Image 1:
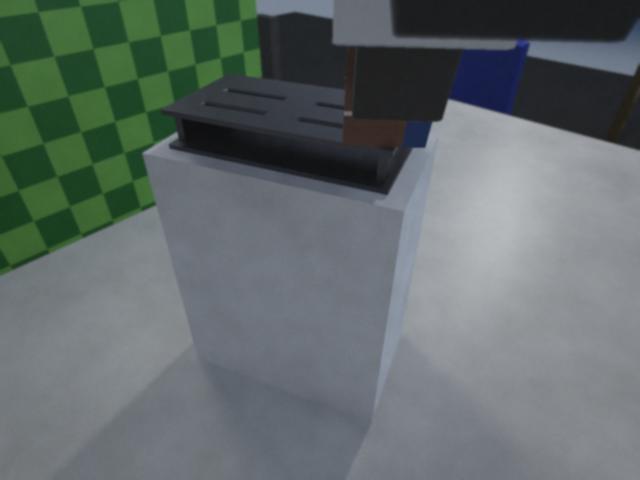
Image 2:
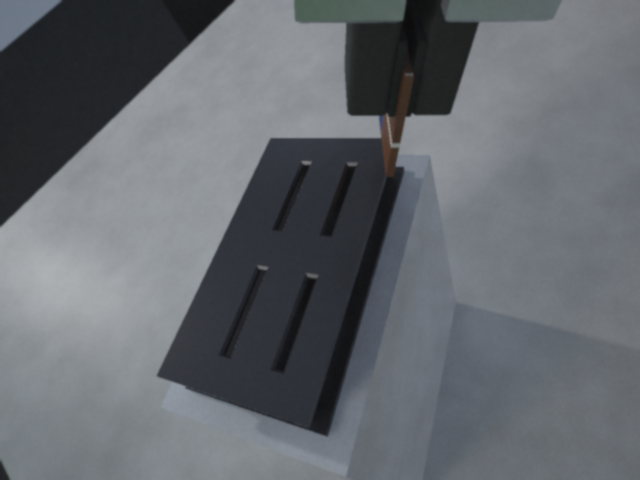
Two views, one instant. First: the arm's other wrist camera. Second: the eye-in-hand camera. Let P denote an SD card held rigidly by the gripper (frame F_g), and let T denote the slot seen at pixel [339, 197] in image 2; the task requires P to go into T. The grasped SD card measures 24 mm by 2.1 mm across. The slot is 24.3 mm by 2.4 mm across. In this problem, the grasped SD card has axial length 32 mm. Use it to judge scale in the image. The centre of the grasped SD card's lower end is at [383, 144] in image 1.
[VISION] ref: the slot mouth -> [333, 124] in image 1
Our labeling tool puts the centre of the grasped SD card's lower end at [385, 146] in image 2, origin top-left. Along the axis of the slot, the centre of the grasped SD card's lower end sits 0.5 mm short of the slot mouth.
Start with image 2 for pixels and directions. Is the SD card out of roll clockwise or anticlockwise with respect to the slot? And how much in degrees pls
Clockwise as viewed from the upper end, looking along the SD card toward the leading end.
19° anticlockwise

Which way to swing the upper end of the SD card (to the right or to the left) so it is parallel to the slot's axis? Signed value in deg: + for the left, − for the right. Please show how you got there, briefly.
Leading end at [385, 146]
10 mm back along its center line: [390, 119]
If it were straight, that would be at [378, 120]
The difference has a component of 11.8 px to the right
At about 3.77 px/mm, that's 11.8 / 3.77 = 3.1 mm
Its upper end leans asin(3.1 / 10) = 18° that way, so its leading end points to the left
So: +18

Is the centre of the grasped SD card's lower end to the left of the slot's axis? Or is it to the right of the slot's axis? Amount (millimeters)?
17.4 mm right

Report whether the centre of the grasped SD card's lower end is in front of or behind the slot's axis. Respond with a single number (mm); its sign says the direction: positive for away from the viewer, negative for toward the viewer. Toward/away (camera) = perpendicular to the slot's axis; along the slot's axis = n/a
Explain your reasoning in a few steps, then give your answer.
Image 2: leading end at [385, 146], slot at [339, 197]
Image 1: leading end at [383, 144], slot at [333, 124]
Let g be the gap along the axis, d the offset away from image 2's camera, and s the offset to the right in image 2
s ≈ 17.4 mm
In image 2 it looks 7.5 mm out along the axis: 0.66 g + 0.75 d - 0.08 s = 7.5
In image 1 it looks 14.7 mm across the axis (right is positive): 0.98 d + 0.19 s = 14.7
Solving: g = 0.3 mm, d = 11.6 mm
So: +11.6
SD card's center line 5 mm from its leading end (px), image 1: [385, 131]
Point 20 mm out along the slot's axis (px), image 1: [335, 59]
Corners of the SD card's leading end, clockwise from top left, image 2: [378, 118], [385, 118], [393, 177], [385, 177]
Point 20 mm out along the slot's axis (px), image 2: [316, 149]
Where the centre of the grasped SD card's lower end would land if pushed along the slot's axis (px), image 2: [385, 147]
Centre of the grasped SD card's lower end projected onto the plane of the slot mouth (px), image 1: [383, 146]

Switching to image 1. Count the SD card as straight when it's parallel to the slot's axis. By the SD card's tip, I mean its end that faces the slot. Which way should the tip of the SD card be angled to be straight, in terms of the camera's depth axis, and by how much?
Toward the camera, 19°
